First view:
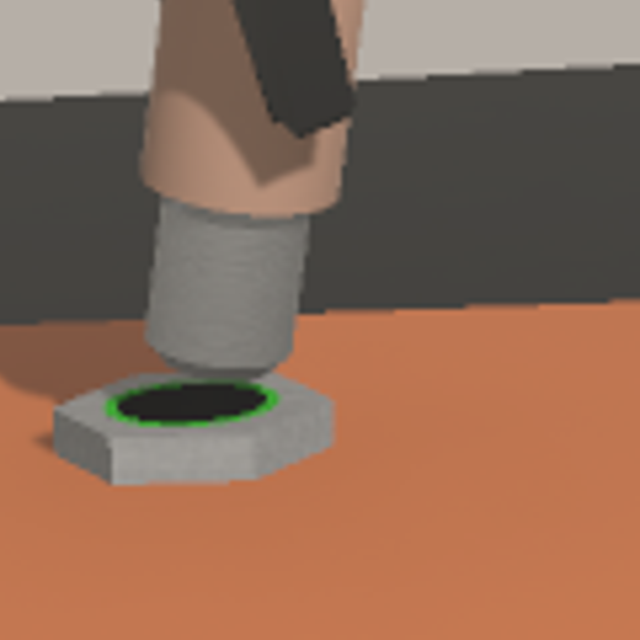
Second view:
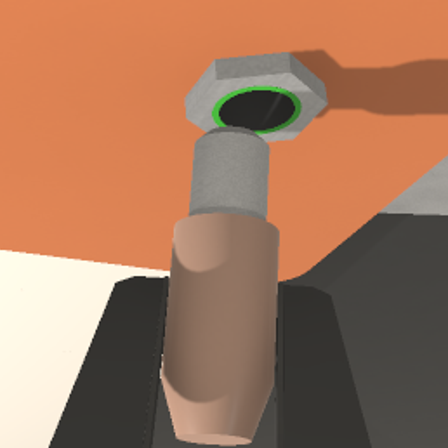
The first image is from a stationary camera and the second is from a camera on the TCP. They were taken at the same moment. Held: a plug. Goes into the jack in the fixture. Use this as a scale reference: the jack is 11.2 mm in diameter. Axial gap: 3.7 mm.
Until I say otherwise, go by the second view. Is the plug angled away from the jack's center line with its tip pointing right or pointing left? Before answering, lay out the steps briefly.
Tip at [232, 137]
30 mm back along its center line: [219, 349]
If it were straight, that would be at [250, 340]
The difference has a component of 32.3 px left
At about 7.82 px/mm, that's 32.3 / 7.82 = 4.1 mm
Its back end leans asin(4.1 / 30) = 8° that way, so its tip points right
Answer: Right
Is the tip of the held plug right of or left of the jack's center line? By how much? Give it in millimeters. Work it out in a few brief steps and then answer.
Tip at [232, 137], jack at [256, 111]
Gap along the axis ≈ 3.7 mm
Pushed straight in, it lands at [230, 115]
Its miss has a component of 26.3 px left
Scale that way ≈ 6.86 px/mm
Offset = 26.3 / 6.86 = 3.8 mm
Answer: Left, 3.8 mm
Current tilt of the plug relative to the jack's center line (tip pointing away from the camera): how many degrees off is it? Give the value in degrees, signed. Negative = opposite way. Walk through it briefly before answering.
If it were straight, the plug would be seen about 59° from end-on
It's seen about 67° from end-on
Its back end leans 67 - 59 = 8° away from the camera, so its tip points towards the camera
Answer: -8
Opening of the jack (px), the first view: [191, 403]
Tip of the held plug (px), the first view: [215, 364]
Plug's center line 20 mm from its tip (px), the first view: [249, 104]
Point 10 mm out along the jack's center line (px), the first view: [184, 272]
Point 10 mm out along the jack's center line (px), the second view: [263, 171]
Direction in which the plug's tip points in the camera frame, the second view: [0.05, -0.87, 0.48]
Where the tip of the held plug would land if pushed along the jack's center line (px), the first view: [218, 413]
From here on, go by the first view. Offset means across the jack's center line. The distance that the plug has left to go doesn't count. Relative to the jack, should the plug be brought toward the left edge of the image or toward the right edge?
It should be brought toward the left edge.
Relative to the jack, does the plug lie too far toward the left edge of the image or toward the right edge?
It lies too far toward the right edge.
